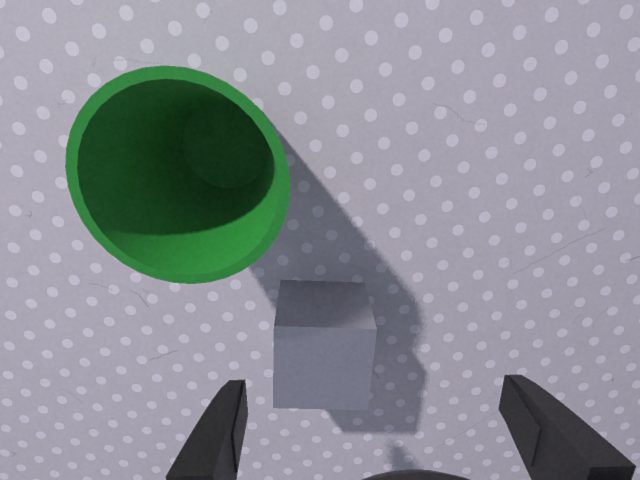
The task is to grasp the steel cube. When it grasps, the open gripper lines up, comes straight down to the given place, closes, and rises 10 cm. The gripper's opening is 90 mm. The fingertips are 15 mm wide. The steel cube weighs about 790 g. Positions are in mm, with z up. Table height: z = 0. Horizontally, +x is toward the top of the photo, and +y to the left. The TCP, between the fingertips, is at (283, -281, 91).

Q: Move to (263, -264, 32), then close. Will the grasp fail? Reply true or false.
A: false
